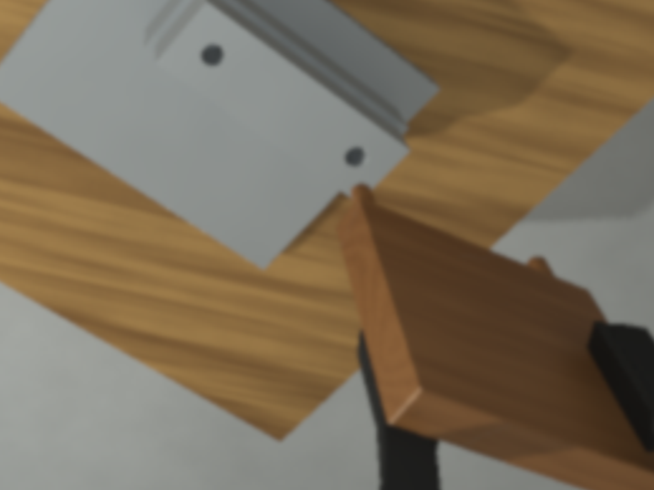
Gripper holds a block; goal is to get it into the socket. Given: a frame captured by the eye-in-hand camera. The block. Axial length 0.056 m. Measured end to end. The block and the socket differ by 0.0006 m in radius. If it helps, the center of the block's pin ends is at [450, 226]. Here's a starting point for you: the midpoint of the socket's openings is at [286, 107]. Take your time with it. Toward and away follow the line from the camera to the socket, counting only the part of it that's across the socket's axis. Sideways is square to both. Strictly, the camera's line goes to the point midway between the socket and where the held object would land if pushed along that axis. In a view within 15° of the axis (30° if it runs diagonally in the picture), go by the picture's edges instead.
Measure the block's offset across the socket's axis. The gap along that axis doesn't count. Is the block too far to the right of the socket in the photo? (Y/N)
Y
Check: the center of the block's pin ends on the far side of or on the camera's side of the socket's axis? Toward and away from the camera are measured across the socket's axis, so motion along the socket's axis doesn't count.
Far side
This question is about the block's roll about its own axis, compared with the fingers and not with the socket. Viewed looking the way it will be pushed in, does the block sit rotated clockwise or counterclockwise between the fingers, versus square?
clockwise
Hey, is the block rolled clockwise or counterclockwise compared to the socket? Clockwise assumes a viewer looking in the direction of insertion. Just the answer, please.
Counterclockwise
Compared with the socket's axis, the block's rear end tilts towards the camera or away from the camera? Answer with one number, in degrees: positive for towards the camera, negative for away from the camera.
-4
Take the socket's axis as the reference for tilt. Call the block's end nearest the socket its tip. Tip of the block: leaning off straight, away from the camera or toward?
Toward
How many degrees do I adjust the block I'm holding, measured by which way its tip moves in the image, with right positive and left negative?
-4°
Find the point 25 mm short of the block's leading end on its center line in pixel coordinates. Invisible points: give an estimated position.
[489, 312]
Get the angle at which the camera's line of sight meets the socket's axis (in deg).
29
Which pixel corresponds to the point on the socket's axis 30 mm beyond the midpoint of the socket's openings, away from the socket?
[308, 172]
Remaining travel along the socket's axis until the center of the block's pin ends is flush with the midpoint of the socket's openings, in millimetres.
29 mm
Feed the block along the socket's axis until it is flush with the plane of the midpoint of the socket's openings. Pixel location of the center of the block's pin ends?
[411, 159]
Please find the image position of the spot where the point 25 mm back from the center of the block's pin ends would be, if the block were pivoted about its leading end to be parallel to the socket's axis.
[494, 303]
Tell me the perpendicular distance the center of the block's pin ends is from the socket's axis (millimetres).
37
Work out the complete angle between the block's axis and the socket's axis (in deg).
5
